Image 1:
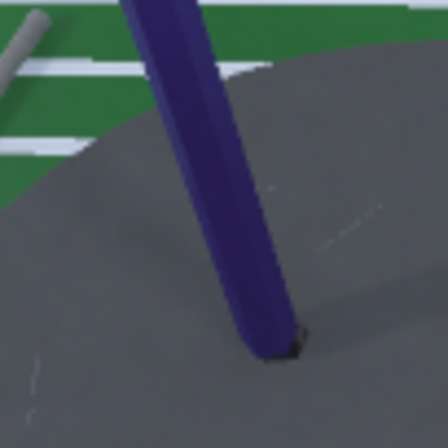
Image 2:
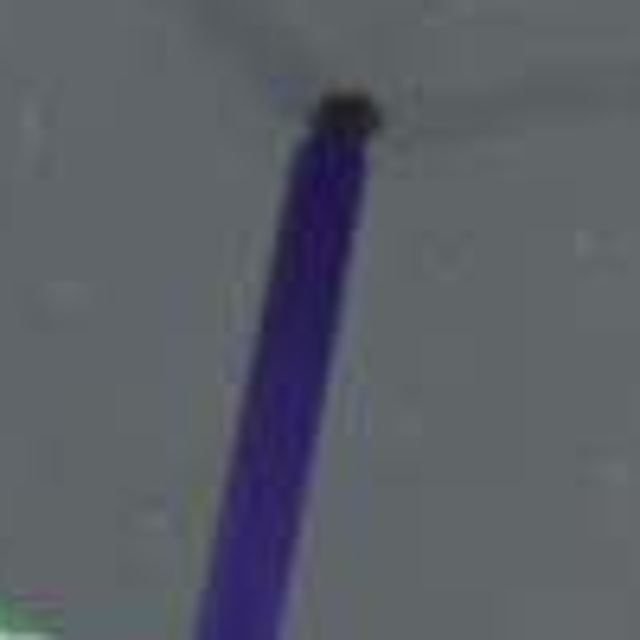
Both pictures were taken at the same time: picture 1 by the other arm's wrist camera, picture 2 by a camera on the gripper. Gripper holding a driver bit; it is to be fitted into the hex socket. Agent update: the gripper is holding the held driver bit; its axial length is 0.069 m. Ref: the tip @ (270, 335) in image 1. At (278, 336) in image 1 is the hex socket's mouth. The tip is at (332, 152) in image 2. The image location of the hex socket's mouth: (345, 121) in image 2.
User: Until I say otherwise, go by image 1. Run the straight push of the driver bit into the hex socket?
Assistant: Not yet. Tilt the driver bit's back end 7 deg right and 2 deg away from the camera, pivoting on its tip. Shift the driver bit 0.7 mm right and 0.9 mm away from the camera. Then push it straight in.
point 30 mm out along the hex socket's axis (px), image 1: (262, 102)
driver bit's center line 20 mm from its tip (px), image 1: (224, 197)
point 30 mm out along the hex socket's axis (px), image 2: (338, 501)
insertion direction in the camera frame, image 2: [0.07, -0.86, 0.50]
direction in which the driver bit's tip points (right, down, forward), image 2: [0.19, -0.87, 0.46]
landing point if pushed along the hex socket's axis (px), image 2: (332, 131)
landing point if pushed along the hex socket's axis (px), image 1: (271, 347)
